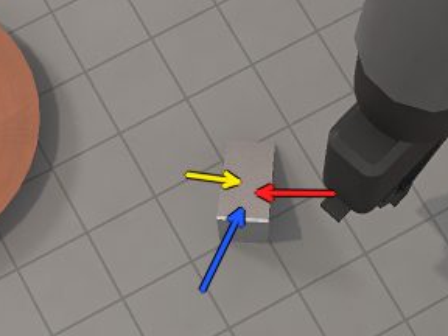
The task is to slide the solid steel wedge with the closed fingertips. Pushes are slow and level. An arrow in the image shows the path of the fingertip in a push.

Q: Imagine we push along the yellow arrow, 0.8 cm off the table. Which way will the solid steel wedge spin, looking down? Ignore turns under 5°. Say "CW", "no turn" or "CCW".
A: CW
